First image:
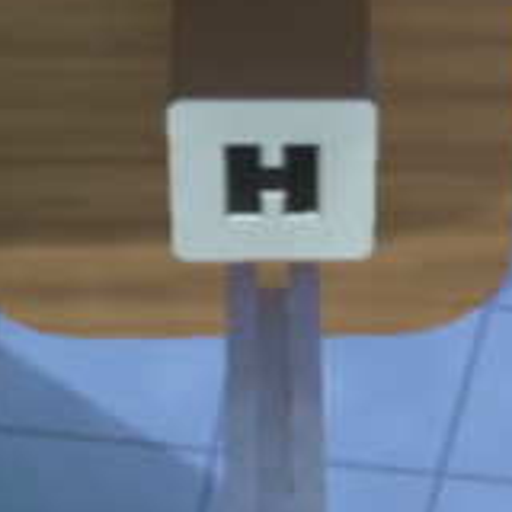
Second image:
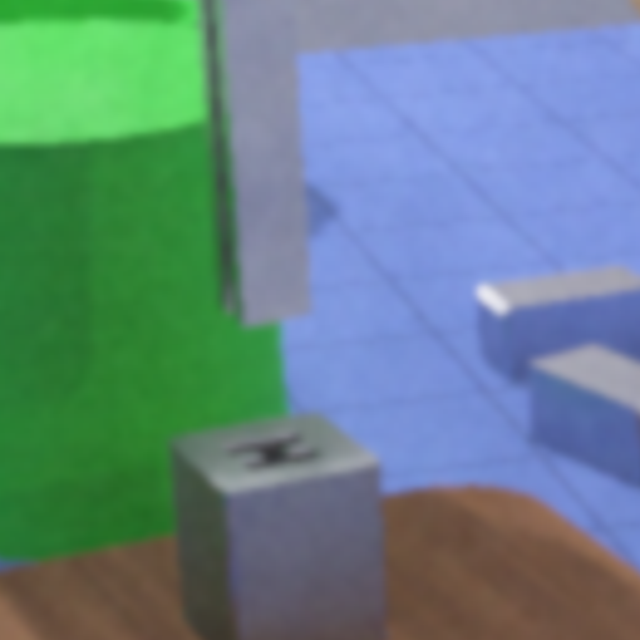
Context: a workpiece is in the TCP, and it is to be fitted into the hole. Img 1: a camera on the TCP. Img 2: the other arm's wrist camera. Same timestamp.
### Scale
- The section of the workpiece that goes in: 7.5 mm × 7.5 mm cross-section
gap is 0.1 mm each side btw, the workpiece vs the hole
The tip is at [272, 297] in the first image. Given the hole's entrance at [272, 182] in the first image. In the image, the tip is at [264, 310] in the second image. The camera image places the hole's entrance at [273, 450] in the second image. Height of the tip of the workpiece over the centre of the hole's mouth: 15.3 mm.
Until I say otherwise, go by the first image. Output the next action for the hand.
It's lined up and straight, so push it straight in.
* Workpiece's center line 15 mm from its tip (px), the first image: [274, 423]
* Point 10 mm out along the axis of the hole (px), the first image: [273, 256]
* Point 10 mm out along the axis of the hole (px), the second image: [267, 359]
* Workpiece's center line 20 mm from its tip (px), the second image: [252, 117]
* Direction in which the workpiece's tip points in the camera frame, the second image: [0.01, 0.87, 0.49]
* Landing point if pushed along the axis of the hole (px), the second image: [273, 450]
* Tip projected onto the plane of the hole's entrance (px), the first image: [271, 181]
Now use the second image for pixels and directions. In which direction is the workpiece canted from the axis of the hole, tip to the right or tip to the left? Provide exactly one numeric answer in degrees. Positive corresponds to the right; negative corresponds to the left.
0
